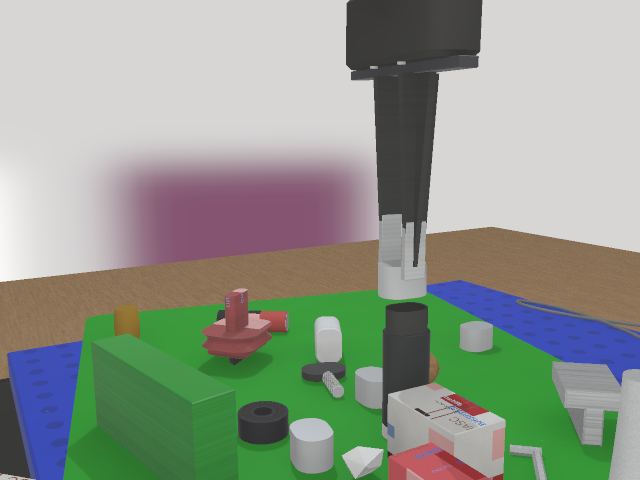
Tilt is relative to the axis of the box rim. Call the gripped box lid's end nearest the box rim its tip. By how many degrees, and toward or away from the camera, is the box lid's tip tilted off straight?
2 degrees, toward the camera.
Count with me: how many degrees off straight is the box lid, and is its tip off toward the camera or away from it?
2 degrees, toward the camera.
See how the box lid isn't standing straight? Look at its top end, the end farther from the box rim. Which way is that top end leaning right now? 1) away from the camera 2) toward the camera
1
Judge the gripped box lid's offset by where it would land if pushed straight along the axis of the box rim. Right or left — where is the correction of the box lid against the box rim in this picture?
Right
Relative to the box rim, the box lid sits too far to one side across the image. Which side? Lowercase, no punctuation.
left
